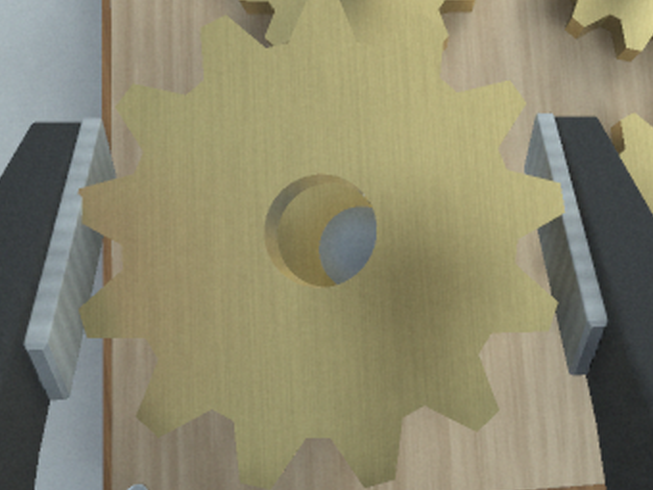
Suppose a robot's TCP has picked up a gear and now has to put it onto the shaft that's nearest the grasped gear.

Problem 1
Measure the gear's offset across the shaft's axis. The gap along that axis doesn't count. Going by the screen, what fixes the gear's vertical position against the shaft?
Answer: Bring it lower
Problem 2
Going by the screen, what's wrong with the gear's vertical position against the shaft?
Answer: It's high
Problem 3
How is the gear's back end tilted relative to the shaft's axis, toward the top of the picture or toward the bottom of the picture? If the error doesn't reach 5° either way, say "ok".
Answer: ok
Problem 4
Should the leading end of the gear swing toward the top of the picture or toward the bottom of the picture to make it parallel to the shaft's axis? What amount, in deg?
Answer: 0°
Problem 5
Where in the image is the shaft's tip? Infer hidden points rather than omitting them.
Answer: (361, 248)
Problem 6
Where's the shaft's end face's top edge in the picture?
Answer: (361, 206)
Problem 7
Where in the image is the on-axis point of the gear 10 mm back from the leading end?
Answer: (320, 230)
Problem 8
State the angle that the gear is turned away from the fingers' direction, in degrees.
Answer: 56
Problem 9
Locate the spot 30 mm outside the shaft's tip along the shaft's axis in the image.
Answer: (346, 240)
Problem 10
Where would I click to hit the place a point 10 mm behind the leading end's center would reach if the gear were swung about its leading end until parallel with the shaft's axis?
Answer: (320, 230)
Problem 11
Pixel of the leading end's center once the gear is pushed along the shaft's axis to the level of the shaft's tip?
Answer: (343, 242)
